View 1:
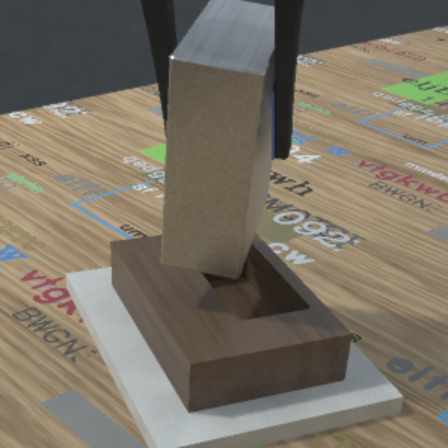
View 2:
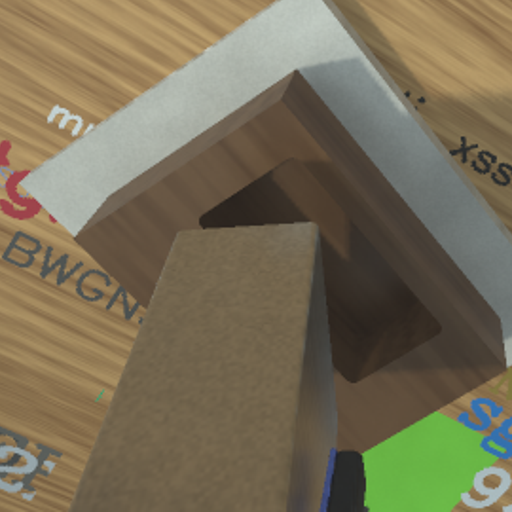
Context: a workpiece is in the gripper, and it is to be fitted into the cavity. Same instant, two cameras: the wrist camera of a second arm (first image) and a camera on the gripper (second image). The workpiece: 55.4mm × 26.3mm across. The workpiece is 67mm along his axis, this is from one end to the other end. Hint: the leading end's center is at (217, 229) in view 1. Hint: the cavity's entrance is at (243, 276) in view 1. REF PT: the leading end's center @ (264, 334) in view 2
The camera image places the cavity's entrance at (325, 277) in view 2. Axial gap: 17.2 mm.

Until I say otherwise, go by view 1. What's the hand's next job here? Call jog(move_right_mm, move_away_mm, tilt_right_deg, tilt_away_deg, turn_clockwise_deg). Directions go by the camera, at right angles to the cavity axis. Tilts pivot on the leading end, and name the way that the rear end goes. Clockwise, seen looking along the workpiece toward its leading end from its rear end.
jog(10.1, -0.6, -3, 6, -34)
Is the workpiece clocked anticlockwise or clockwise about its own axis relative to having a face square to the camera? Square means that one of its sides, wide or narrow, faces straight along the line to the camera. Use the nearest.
Clockwise
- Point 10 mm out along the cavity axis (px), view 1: (244, 250)
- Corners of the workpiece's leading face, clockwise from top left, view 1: (199, 185), (266, 199), (237, 279), (161, 264)
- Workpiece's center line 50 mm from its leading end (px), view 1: (230, 88)
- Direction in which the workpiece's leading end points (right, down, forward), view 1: [-0.12, 0.72, 0.69]
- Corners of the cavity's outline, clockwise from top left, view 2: (194, 219), (294, 154), (445, 330), (351, 385)
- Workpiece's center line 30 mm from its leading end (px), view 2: (239, 469)
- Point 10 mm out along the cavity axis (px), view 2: (318, 305)
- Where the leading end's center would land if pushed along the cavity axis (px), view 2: (280, 282)
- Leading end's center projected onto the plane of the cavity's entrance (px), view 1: (215, 273)
